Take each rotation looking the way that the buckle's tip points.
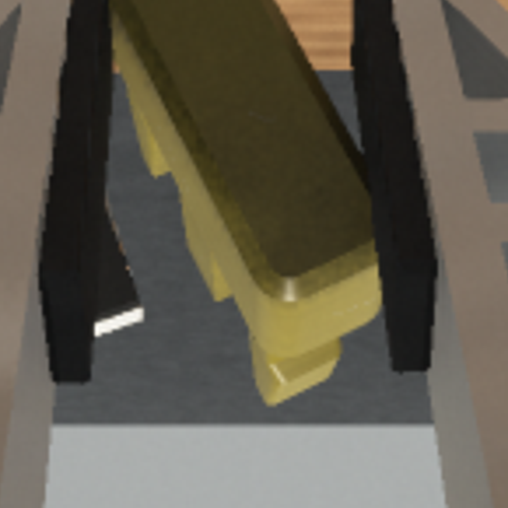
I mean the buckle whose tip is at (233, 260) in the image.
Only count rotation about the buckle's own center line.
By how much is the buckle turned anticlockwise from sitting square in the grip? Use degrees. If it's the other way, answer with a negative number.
24
